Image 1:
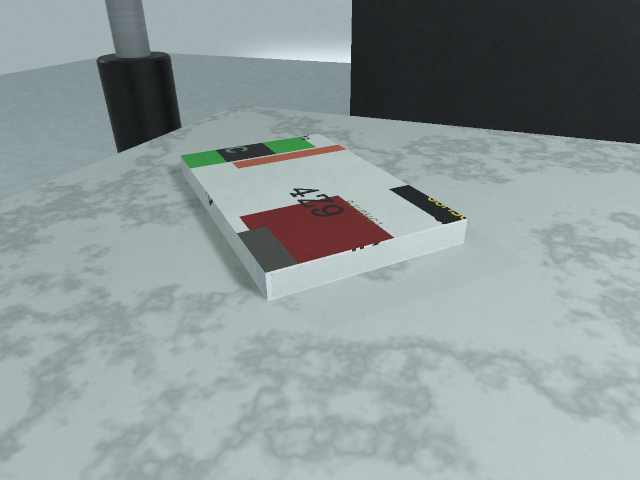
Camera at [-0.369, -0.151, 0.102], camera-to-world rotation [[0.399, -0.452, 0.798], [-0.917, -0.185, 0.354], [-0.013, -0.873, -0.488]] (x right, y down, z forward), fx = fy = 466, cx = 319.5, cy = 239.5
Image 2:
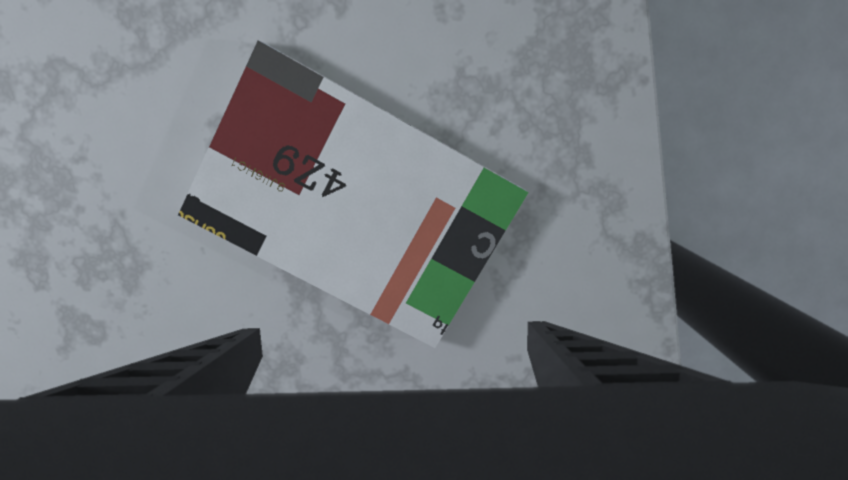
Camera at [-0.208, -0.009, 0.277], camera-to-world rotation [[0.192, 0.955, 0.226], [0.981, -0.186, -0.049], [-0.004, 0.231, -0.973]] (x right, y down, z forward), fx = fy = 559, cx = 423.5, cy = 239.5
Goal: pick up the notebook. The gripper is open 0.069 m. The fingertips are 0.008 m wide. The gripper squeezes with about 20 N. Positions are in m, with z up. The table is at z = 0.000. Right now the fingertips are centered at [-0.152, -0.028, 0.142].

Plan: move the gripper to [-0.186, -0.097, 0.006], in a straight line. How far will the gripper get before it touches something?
About 0.150 m

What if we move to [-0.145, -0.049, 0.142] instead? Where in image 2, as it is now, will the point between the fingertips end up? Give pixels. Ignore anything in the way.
[323, 379]

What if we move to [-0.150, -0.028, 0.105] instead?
[401, 299]
